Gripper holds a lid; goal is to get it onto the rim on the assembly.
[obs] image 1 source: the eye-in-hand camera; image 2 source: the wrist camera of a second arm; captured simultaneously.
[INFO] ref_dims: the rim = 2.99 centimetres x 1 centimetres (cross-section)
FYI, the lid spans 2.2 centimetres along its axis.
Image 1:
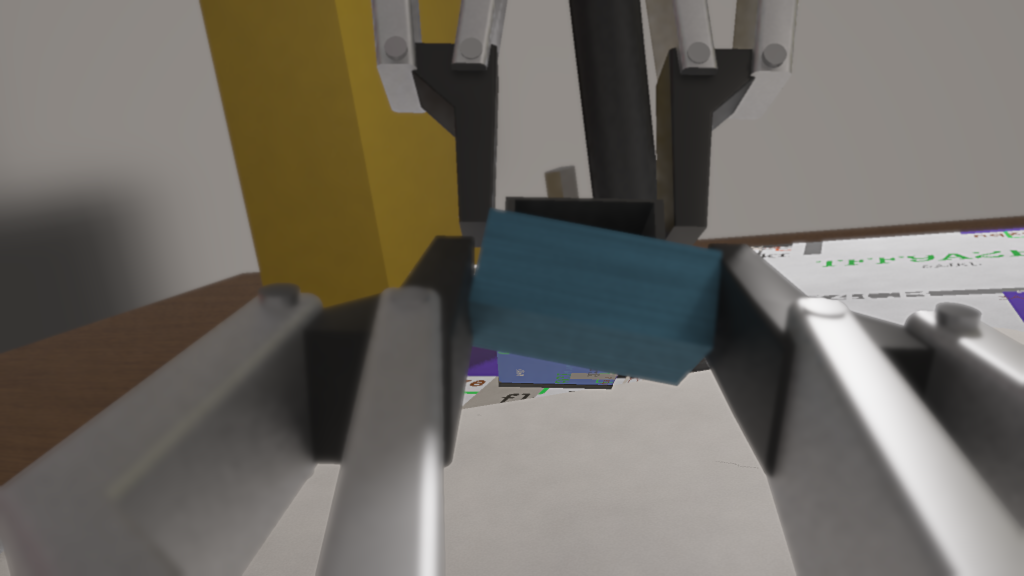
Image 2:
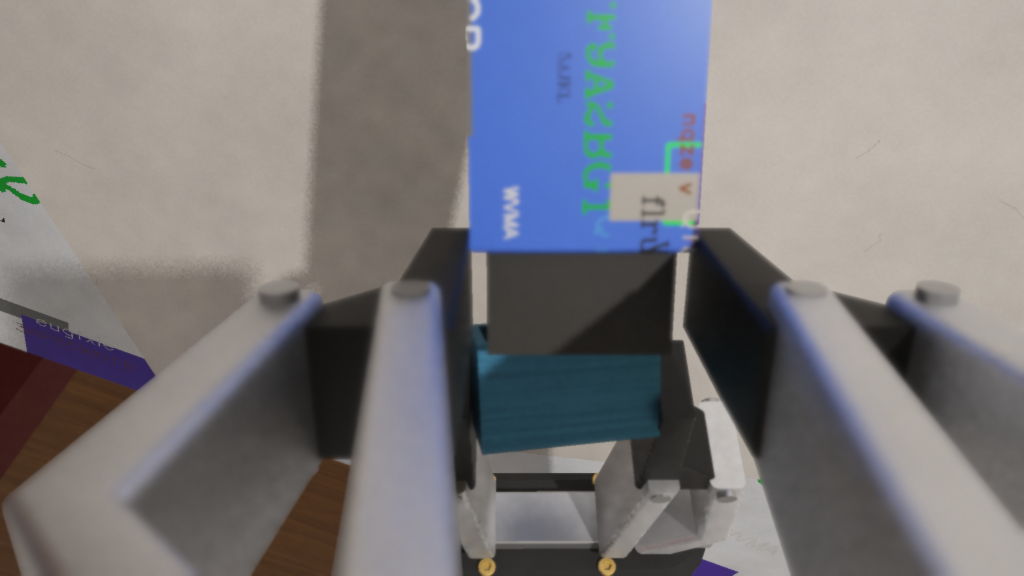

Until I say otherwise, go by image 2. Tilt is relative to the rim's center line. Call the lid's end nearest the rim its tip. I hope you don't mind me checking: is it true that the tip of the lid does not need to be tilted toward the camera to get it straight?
No

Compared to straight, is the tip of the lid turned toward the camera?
No

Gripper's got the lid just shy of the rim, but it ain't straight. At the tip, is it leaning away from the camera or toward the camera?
Away

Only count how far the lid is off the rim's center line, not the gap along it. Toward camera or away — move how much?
21 mm toward the camera.

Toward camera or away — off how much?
21 mm away from the camera.

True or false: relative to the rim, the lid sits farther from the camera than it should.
True

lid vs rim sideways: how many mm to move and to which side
3 mm, right

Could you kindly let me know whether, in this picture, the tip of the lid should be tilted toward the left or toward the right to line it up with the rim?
The tip should be tilted toward the right.
